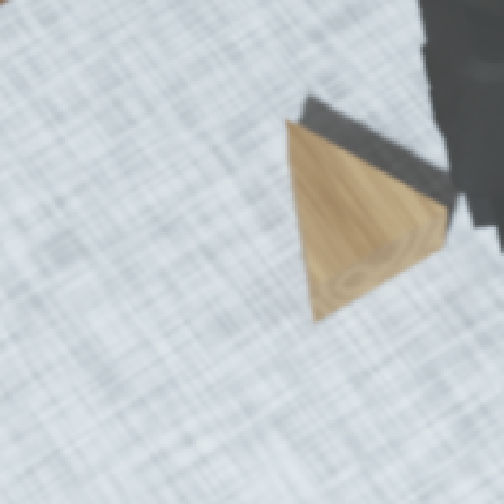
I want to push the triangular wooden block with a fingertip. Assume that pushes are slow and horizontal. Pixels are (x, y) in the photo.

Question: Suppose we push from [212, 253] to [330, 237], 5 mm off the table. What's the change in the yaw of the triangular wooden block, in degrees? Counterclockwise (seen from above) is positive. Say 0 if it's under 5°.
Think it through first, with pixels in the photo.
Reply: In the photo, it goes mostly right.
The center of mass is at [347, 223]. Projected to the push's height, it's at [347, 235].
The push's line passes through the center of mass.
Pushing right, through the center of mass, slides it with almost no turn.
Answer: 0
